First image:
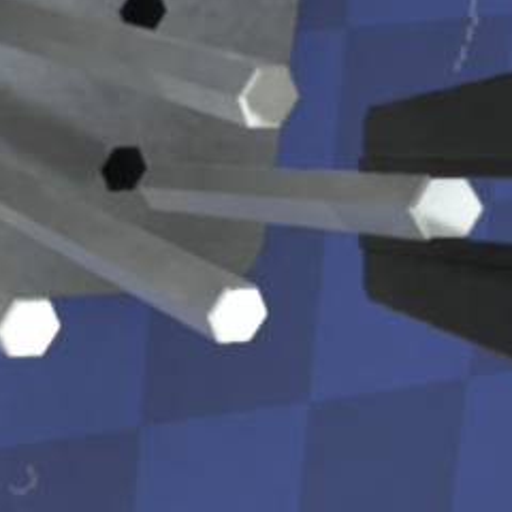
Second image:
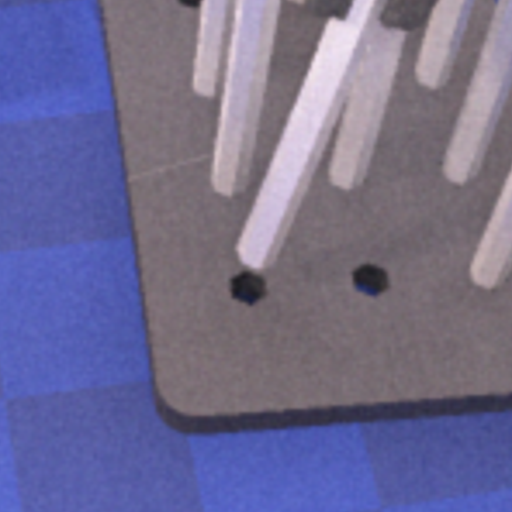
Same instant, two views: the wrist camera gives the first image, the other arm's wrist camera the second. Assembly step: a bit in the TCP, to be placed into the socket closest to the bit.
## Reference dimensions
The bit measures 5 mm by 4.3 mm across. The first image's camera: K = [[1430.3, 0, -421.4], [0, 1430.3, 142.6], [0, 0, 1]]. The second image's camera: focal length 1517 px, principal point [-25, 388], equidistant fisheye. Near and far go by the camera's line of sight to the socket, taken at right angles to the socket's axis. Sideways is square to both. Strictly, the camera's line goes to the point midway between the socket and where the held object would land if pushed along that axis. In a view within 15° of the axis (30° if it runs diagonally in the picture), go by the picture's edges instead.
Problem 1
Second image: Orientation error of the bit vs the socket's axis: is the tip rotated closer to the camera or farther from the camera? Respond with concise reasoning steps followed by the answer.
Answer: Tip at [254, 257]
30 mm back along its center line: [334, 67]
If it were straight, that would be at [285, 107]
The difference has a component of 59.8 px farther from the camera
At about 6.8 px/mm, that's 59.8 / 6.8 = 8.8 mm
Its back end leans asin(8.8 / 30) = 17° that way, so its tip points closer to the camera
Final answer: closer

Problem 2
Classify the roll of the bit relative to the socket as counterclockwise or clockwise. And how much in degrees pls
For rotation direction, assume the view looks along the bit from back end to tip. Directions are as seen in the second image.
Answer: 0 deg

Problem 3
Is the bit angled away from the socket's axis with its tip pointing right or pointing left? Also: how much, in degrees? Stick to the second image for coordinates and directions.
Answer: 9 deg left
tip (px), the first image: [162, 186]
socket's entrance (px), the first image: [123, 169]
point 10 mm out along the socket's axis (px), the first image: [185, 195]
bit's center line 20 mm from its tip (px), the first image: [259, 193]
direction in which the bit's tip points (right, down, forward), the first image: [0.00, 0.00, 1.00]
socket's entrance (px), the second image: [248, 287]
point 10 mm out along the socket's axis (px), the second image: [257, 244]
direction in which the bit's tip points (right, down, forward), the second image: [-0.18, 0.66, 0.73]
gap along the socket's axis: 6.8 mm
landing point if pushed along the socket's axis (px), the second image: [248, 286]
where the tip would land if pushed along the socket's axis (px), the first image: [122, 169]

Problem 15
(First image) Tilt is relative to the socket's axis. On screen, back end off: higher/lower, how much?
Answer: Higher, 8°

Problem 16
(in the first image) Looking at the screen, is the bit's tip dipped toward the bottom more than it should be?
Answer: Yes
